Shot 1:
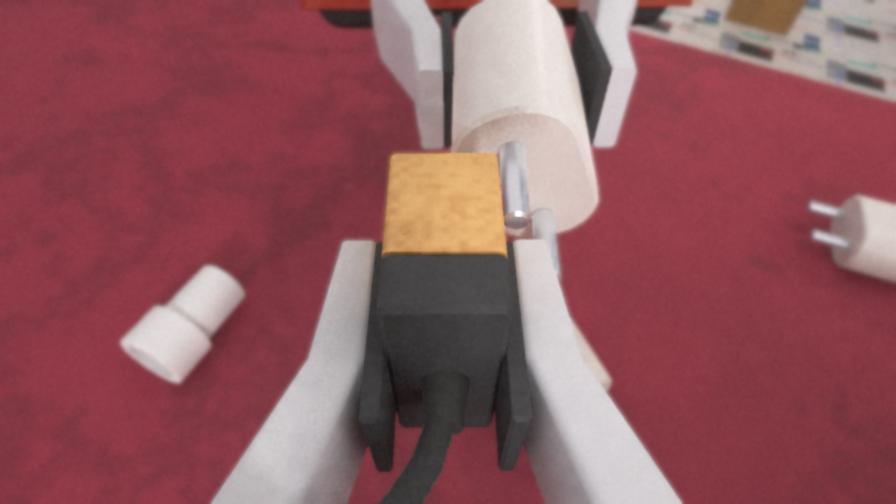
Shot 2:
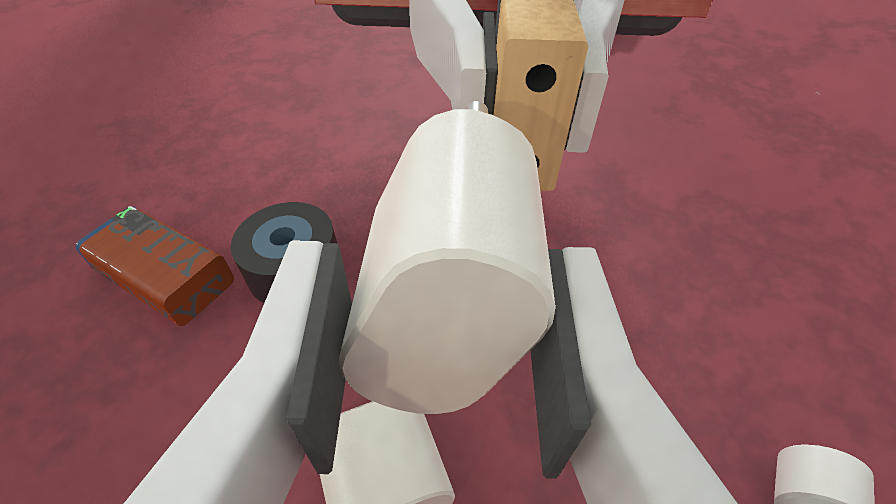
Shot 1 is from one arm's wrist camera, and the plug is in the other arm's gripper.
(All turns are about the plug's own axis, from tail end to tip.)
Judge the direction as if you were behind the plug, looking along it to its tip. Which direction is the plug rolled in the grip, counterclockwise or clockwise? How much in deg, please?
24° clockwise
